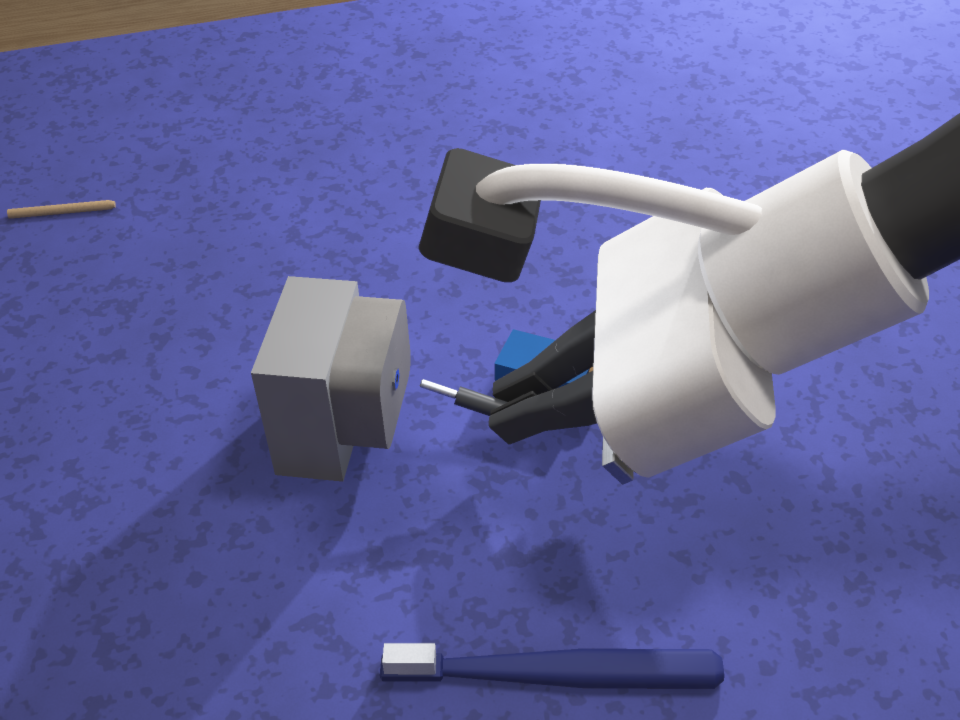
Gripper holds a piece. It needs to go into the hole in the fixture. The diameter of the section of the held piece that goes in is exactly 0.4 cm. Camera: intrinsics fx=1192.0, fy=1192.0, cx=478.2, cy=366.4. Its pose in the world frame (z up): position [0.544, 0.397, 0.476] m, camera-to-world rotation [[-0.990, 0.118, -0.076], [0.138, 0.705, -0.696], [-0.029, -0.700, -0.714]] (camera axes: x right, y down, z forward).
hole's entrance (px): (397, 379)
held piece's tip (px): (420, 382)
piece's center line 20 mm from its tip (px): (460, 396)
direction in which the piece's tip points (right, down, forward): [-0.95, -0.32, -0.01]
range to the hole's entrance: 55.7 cm
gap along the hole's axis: 10.4 mm
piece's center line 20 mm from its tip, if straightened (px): (462, 386)
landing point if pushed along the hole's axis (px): (398, 381)
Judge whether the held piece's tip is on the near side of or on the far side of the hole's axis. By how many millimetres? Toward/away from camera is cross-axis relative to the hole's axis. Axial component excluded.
Can't tell exactly from this view: somewhere between 0.0 mm and 11.0 mm to the far side. I'd look again from closer, or from another side.
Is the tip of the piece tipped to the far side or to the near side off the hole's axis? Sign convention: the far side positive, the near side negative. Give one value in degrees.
-8.0
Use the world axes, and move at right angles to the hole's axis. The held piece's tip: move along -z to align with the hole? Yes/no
no
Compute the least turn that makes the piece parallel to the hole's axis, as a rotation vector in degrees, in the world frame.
[4, 15, 5]
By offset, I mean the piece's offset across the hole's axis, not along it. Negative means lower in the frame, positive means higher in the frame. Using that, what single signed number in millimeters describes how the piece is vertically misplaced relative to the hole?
-0.9 mm
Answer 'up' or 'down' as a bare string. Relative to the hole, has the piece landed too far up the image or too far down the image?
down
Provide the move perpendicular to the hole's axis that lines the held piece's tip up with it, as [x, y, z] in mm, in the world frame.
[0.6, 2.0, 3.5]
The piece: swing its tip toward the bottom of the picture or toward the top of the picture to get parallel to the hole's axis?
down
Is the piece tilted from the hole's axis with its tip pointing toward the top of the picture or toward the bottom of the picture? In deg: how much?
up, 13.7°
